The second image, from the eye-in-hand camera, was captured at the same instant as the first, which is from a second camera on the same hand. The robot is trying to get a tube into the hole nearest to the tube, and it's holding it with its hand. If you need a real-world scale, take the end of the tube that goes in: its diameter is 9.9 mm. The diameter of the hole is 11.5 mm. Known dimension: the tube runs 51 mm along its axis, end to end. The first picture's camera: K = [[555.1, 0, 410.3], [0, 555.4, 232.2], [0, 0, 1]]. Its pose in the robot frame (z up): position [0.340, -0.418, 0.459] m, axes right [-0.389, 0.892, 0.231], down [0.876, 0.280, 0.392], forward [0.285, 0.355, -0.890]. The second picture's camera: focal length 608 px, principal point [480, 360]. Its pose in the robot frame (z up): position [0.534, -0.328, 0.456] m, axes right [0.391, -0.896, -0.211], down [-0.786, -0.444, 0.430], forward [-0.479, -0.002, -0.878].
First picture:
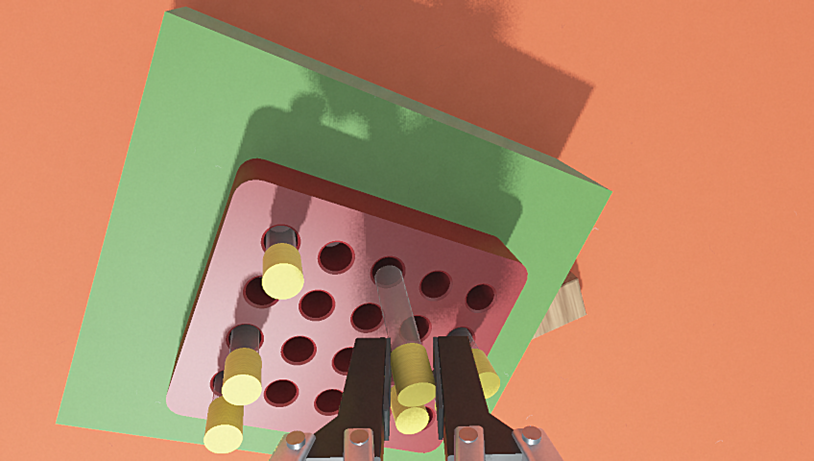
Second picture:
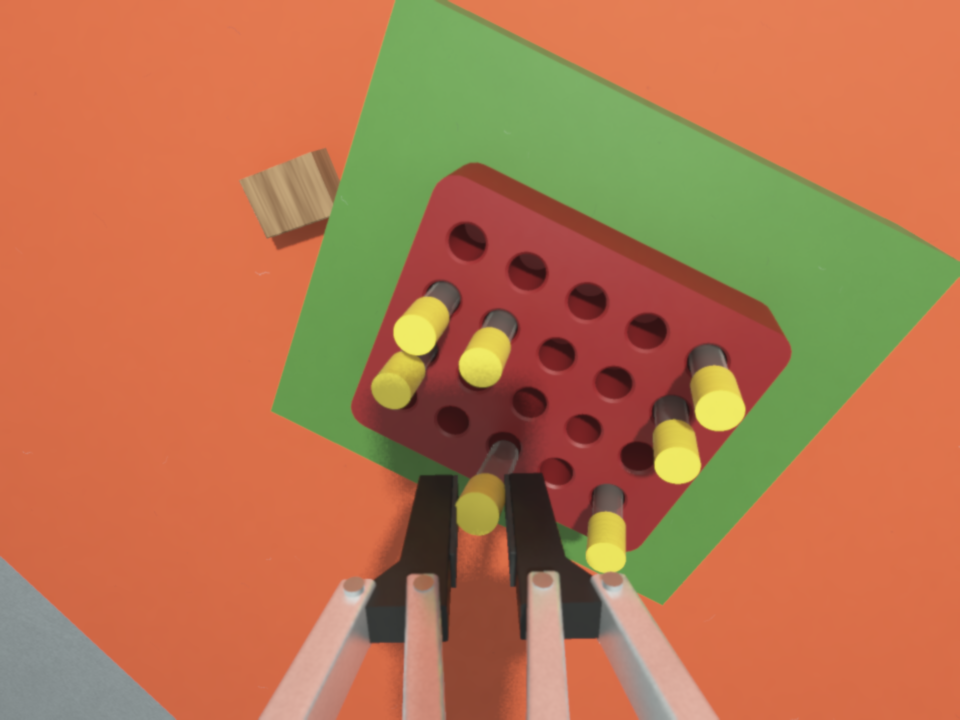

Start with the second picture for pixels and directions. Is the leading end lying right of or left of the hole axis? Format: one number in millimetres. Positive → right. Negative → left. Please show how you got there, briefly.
Leading end at [504, 453], hole at [504, 447]
Gap along the axis ≈ 2.7 mm
Pushed straight in, it lands at [505, 449]
Its miss has a component of 2.1 px right
Scale that way ≈ 2.9 px/mm
Offset = 2.1 / 2.9 = 0.7 mm
Final answer: 0.7
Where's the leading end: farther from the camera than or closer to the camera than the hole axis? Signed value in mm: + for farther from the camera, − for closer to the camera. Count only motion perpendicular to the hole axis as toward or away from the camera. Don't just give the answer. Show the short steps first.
The second picture: leading end at [504, 453], hole at [504, 447]
The first picture: leading end at [387, 274], hole at [388, 272]
Let g be the gap along the axis, d the offset away from the second picture's camera, and s the offset to the right in the second picture
s ≈ 0.7 mm
In the second picture it looks 1.9 mm out along the axis: 0.58 g + 0.81 d = 1.9
In the first picture it looks 0.7 mm out along the axis: 0.49 g - 0.73 d - 0.47 s = 0.7
Solving: g = 2.7 mm, d = 0.4 mm
Final answer: 0.4
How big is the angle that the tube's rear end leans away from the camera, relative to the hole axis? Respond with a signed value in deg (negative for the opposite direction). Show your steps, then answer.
If it were straight, the tube would be seen about 36° from end-on
It's seen about 20° from end-on
Its rear end leans 36 - 20 = 16° closer to the camera, so its leading end points farther from the camera
Final answer: -16
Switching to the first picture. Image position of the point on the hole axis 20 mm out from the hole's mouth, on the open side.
[399, 299]
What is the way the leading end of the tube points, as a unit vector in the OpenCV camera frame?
[-0.20, -0.64, 0.74]
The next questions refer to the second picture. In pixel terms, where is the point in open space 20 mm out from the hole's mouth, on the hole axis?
[493, 482]
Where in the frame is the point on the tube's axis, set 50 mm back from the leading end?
[477, 512]
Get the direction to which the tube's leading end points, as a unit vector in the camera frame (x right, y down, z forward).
[0.18, -0.16, 0.97]
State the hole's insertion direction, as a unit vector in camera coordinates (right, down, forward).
[0.21, -0.43, 0.88]
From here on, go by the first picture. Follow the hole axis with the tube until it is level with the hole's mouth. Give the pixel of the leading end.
[386, 271]
